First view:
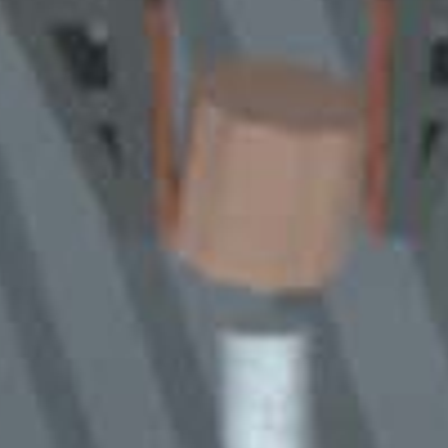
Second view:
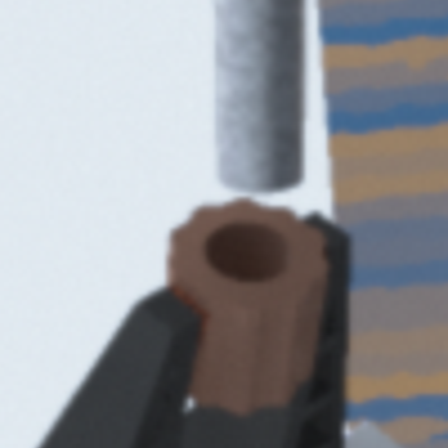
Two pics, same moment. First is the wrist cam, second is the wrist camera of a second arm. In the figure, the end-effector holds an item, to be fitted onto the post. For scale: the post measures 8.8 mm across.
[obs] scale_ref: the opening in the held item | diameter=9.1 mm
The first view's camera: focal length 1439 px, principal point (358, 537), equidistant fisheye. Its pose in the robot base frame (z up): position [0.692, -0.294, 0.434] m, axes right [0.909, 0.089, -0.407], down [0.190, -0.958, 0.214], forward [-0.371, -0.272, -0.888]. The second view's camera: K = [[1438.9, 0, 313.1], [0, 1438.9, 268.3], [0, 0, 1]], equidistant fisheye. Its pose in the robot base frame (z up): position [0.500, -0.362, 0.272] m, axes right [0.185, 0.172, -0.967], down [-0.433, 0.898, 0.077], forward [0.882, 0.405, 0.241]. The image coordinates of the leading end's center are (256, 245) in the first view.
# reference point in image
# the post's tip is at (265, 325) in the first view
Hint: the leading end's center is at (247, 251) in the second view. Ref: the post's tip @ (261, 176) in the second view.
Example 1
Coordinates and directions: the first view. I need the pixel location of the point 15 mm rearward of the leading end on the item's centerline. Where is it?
(283, 101)
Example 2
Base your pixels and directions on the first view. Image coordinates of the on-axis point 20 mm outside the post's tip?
(264, 120)
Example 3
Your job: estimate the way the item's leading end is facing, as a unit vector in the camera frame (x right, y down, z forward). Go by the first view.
[-0.20, 0.75, 0.64]
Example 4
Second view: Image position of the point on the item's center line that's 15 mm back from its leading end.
(237, 350)
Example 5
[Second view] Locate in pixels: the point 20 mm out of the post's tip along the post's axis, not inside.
(262, 351)
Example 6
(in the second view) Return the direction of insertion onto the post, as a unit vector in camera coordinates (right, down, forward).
[0.01, -0.90, -0.44]
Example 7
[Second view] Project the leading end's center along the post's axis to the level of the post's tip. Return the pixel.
(247, 176)
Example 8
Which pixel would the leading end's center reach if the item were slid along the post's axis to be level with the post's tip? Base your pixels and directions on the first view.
(257, 328)
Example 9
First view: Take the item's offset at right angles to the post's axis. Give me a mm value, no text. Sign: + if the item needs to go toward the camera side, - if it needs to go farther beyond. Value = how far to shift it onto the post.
-1.1
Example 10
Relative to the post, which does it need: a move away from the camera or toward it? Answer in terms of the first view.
away
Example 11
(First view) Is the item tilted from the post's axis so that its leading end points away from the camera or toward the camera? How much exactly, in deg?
Away, 15.5 deg
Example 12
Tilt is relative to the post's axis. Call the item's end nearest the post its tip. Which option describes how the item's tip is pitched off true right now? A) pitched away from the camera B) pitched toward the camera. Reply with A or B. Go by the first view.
A
